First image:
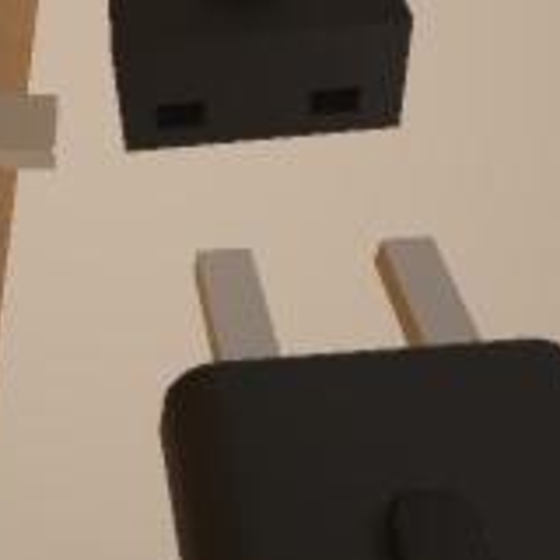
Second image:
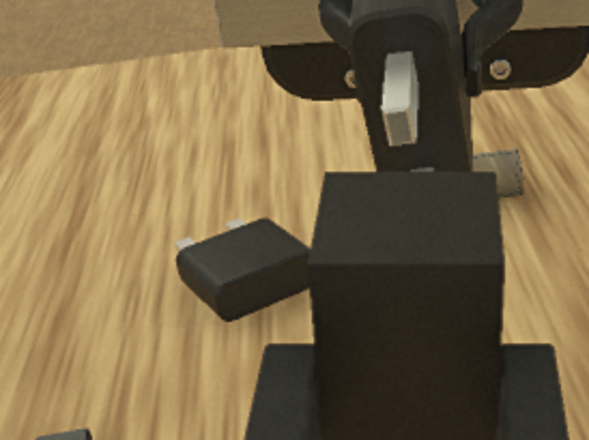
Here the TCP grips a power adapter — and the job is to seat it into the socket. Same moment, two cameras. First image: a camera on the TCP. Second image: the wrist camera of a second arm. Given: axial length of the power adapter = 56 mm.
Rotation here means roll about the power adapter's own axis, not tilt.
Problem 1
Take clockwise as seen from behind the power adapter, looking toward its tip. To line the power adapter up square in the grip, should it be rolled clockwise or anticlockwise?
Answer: anticlockwise
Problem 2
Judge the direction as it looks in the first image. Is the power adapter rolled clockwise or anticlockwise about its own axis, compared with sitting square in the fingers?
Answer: clockwise
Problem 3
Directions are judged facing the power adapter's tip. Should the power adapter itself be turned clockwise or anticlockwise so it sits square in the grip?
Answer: clockwise
